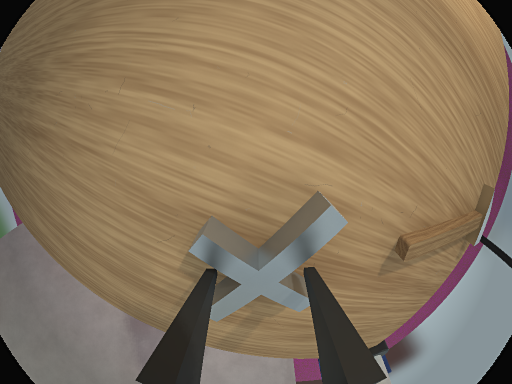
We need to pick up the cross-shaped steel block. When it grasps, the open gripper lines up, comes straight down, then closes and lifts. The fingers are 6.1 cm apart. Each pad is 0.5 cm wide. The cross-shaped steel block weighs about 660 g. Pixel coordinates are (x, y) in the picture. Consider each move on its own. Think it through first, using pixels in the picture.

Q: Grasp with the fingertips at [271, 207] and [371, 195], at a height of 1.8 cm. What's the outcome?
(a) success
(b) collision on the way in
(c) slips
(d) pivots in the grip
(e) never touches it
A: Way in: clear.
The fingers overlap it by 0.6 cm from their tips.
They meet a corner or a slope.
That's too steep for friction to hold.
Answer: c

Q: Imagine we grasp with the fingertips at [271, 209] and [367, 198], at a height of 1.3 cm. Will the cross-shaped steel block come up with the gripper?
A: Way in: clear.
The fingers overlap it by 1.0 cm from their tips.
They meet a corner or a slope.
That's too steep for friction to hold.
Answer: No.
